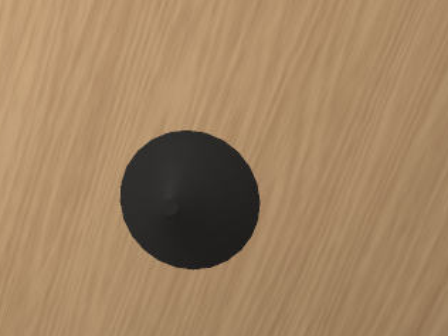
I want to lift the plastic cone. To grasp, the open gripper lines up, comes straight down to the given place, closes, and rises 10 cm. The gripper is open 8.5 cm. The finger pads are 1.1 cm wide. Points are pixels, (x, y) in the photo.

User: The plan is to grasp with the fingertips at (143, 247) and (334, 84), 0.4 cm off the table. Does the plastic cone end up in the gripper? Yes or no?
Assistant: No
